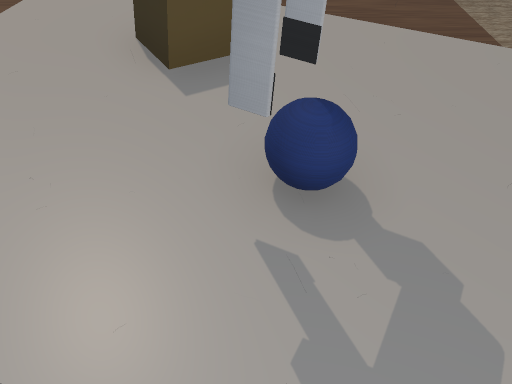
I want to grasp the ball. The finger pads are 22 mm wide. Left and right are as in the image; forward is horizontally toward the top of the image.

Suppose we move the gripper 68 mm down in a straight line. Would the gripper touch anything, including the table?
Yes.
